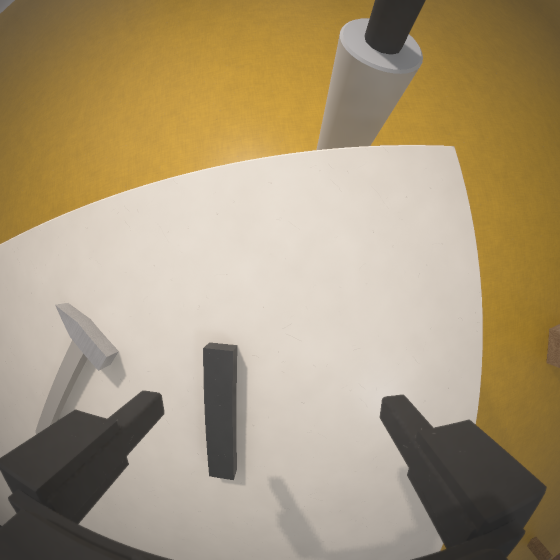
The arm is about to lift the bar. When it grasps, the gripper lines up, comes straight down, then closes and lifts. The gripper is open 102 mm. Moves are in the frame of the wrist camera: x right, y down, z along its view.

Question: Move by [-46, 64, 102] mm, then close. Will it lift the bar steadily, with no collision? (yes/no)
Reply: yes
